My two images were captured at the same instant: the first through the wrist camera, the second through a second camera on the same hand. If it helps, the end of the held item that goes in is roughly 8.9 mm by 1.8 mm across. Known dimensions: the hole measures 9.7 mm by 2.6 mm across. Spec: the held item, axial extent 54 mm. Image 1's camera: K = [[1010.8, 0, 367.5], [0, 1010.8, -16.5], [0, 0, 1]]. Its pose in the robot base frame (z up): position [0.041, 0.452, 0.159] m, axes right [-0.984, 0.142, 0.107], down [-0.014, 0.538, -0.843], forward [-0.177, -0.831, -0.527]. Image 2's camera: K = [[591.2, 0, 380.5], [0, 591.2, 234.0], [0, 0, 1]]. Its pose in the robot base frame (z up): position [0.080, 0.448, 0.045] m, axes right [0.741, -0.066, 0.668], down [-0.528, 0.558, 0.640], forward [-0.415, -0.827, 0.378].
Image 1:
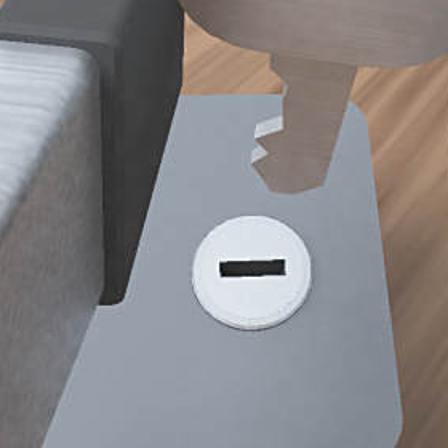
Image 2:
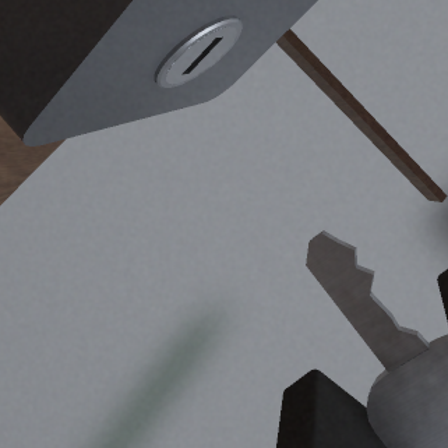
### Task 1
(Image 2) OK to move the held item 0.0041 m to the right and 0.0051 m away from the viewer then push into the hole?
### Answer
No. Roll the held item 9 degrees anticlockwise, as seen from its tail end. Then make that move, and push it straight in.
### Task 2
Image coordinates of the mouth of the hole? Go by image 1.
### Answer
(252, 268)
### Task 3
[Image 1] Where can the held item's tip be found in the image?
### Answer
(282, 186)
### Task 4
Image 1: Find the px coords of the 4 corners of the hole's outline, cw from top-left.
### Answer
(219, 261), (285, 259), (286, 275), (219, 278)
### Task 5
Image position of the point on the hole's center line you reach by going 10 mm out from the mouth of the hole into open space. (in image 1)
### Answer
(256, 237)
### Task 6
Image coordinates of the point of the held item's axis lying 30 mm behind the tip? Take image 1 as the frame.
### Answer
(319, 29)
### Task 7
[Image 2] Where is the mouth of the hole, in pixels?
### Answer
(202, 56)
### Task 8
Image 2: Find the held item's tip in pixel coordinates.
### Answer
(316, 235)
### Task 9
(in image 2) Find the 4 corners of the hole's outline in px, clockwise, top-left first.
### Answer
(215, 37), (223, 36), (189, 73), (180, 74)
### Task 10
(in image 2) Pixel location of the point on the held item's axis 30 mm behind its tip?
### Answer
(419, 370)
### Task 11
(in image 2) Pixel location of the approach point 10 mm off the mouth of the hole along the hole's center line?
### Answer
(239, 102)
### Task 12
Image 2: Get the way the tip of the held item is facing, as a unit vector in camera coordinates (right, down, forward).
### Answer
[-0.59, -0.80, -0.13]
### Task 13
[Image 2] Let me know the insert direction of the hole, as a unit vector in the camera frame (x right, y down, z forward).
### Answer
[-0.62, -0.78, -0.11]
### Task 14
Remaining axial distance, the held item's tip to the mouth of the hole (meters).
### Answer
0.0362 m
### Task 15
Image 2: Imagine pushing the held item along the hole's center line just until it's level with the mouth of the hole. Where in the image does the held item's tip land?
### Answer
(176, 63)
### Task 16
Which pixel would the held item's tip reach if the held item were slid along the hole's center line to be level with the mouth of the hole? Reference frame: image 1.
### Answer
(262, 310)
